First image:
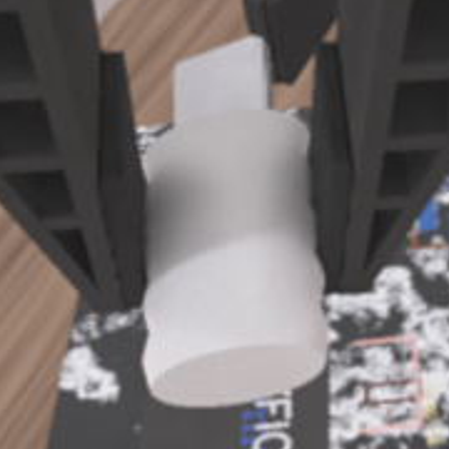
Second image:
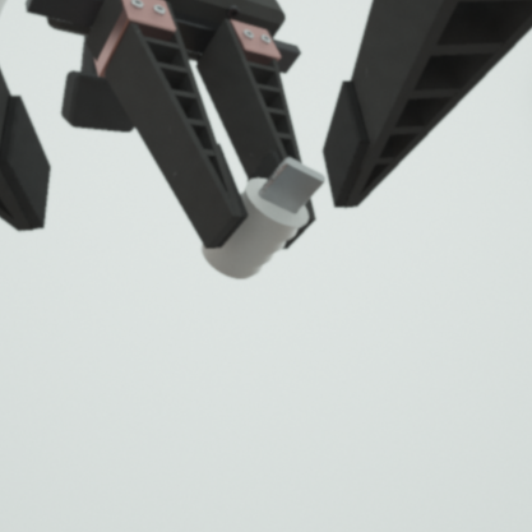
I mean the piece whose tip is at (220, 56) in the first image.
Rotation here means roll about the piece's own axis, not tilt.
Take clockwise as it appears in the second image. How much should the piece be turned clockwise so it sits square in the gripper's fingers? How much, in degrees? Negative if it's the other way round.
-27
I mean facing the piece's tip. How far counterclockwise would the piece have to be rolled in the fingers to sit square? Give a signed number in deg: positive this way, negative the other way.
27
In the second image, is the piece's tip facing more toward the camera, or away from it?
Toward
